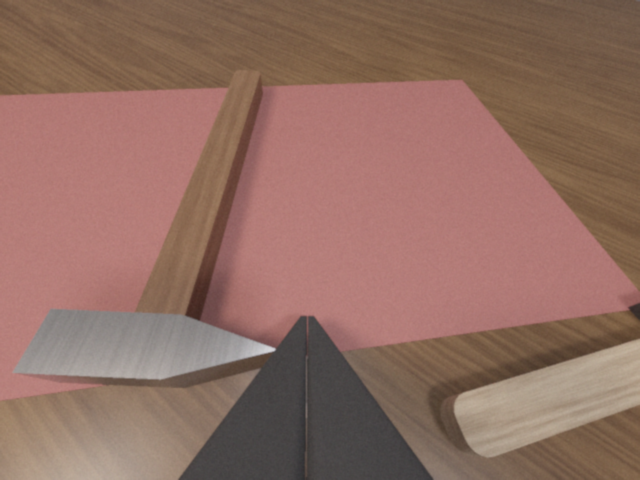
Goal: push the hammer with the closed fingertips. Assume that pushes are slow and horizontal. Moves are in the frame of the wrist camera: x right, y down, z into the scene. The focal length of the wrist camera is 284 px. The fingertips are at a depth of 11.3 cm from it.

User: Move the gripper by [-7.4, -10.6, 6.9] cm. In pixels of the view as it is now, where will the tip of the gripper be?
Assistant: [196, 129]

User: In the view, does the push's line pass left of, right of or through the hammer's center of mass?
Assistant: Right of it

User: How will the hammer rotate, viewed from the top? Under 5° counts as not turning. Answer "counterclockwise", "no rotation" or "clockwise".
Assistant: counterclockwise
